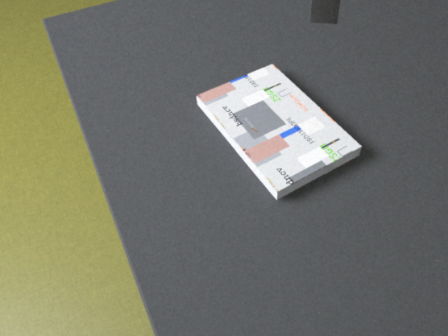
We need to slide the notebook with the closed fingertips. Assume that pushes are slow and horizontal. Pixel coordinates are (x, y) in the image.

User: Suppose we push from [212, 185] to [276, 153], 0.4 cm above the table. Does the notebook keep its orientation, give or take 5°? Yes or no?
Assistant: No
